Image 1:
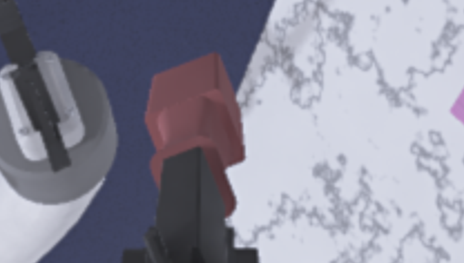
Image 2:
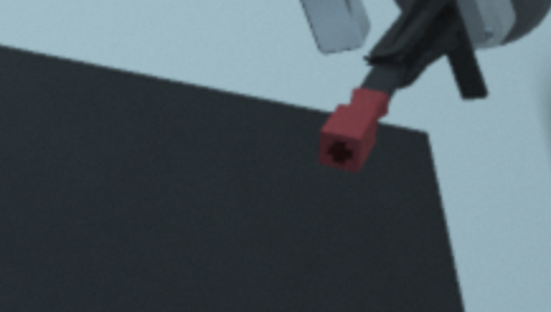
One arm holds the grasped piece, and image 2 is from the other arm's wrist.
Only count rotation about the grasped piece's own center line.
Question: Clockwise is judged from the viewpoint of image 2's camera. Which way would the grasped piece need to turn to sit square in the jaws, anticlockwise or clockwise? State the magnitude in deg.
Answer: Anticlockwise, 22 degrees
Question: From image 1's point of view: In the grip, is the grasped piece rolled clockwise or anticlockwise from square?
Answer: Anticlockwise
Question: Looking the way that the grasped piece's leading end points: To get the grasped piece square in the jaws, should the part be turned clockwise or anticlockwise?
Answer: Clockwise
